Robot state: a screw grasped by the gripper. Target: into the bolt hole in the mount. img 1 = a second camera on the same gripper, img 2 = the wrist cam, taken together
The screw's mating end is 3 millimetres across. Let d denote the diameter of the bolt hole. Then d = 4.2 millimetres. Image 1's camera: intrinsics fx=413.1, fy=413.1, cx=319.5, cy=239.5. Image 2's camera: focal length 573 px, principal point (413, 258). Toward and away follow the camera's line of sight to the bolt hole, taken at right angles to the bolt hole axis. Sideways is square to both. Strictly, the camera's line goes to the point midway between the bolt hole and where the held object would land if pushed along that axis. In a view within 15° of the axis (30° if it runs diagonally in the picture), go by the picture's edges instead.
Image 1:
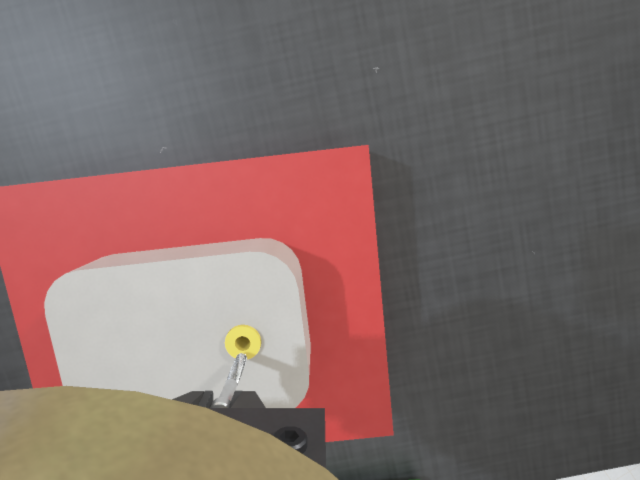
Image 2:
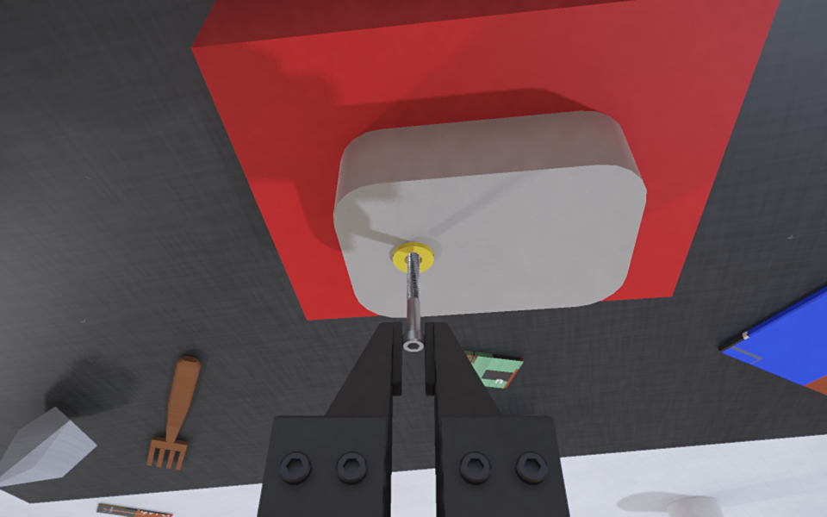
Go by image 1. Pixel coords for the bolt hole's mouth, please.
(242, 343)
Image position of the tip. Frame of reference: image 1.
(241, 358)
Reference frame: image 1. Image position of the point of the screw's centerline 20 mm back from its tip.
(224, 401)
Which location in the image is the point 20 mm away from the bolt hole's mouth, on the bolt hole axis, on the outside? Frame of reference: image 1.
(225, 383)
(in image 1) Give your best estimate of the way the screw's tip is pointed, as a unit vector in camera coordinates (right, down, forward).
[0.00, -0.19, 0.98]
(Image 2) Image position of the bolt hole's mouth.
(413, 260)
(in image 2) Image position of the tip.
(413, 256)
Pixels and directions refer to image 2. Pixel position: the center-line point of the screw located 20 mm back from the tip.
(413, 329)
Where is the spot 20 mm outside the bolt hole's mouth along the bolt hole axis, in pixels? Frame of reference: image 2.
(413, 331)
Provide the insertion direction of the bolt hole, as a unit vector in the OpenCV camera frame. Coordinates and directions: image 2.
[0.00, -0.75, 0.67]
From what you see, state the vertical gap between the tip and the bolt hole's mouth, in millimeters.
2 mm
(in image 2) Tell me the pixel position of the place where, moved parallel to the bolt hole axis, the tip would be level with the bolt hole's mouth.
(413, 250)
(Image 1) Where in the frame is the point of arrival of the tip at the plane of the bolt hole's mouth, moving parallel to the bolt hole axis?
(242, 355)
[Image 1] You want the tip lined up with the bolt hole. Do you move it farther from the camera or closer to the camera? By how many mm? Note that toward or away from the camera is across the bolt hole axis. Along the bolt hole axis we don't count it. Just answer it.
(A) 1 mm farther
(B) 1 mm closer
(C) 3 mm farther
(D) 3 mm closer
D
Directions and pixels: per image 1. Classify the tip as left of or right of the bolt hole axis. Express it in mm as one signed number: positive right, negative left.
1
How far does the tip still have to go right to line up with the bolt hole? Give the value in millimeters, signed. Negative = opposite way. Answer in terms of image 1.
-1
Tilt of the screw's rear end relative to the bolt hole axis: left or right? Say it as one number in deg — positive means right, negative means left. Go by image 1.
-0.1
